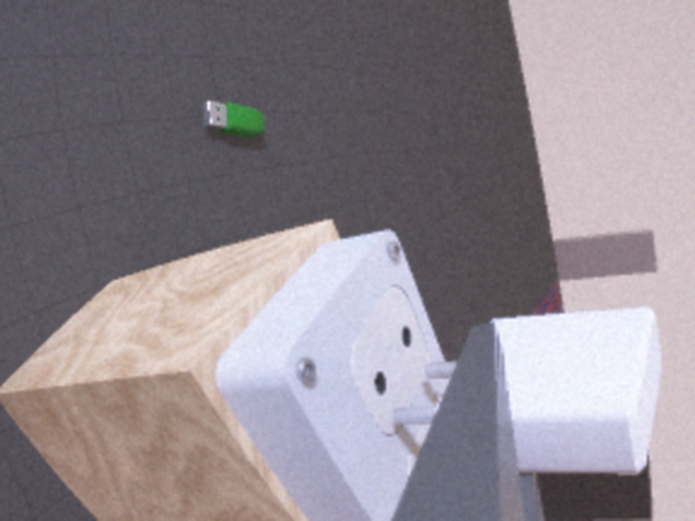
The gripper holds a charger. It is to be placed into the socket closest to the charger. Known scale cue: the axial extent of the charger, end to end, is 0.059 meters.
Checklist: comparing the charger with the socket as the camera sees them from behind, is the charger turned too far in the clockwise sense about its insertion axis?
Yes
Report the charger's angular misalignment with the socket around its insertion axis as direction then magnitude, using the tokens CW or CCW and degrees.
CW 5
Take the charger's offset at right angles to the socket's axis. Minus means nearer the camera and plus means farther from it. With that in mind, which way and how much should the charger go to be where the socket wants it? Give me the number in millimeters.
-2.8 mm
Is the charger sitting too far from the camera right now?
Yes
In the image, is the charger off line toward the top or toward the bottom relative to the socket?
Toward the bottom
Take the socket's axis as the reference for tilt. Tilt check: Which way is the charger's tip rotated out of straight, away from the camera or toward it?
The tip is rotated 5° away from the camera.
